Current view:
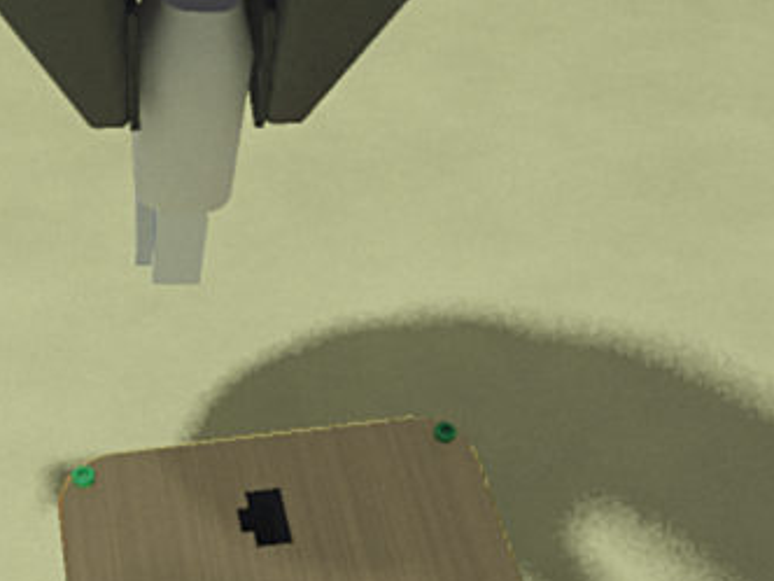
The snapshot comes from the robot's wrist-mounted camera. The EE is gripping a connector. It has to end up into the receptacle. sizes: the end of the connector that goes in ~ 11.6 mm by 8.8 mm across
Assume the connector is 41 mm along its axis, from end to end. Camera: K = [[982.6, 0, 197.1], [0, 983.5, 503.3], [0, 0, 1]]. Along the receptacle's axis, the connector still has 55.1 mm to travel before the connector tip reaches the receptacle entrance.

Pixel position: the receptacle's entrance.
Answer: (268, 517)

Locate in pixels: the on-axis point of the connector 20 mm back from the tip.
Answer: (183, 140)

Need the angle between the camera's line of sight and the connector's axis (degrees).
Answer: 43

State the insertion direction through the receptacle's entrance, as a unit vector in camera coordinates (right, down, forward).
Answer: [-0.03, 0.49, 0.87]

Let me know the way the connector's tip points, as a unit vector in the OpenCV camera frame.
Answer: [-0.09, 0.48, 0.88]

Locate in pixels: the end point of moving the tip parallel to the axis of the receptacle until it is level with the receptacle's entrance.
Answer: (169, 460)

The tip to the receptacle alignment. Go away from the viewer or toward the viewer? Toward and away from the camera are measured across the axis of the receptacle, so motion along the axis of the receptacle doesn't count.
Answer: toward

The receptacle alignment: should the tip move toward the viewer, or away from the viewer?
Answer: toward

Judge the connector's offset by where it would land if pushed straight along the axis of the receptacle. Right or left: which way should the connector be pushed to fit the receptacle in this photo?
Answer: It should be pushed to the right.

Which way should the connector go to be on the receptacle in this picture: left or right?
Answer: right

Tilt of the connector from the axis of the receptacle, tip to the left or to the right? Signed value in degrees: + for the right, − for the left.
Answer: -3

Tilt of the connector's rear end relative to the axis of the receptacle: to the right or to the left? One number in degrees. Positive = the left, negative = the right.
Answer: -3

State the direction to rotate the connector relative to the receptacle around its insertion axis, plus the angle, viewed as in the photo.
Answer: counterclockwise, 5°

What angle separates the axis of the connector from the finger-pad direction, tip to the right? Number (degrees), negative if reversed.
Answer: -3
